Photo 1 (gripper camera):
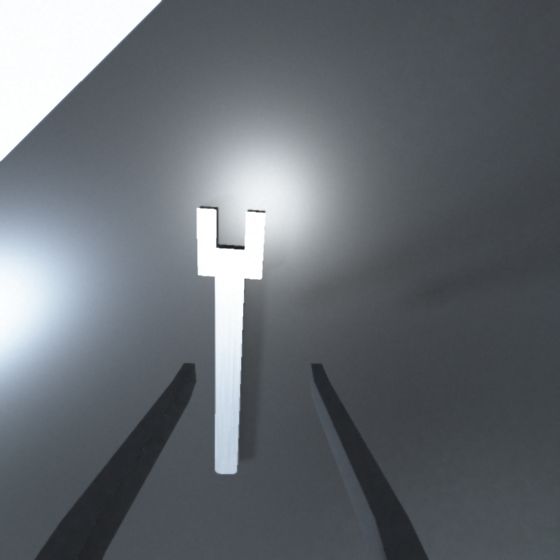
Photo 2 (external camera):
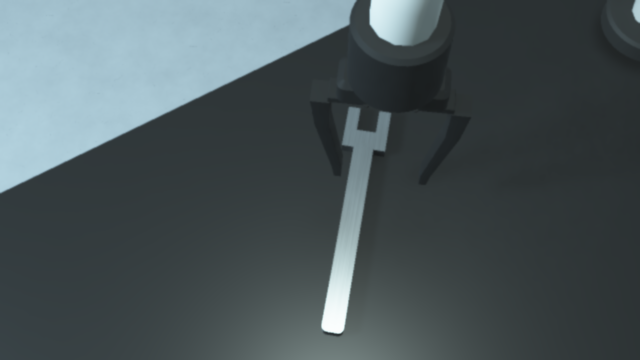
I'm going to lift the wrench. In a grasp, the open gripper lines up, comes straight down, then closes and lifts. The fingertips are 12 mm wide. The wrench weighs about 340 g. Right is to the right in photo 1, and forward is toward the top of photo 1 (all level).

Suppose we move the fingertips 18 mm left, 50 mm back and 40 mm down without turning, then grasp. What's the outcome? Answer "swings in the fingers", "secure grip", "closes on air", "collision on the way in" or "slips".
secure grip

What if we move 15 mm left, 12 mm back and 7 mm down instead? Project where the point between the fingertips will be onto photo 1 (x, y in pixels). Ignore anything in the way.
(229, 383)
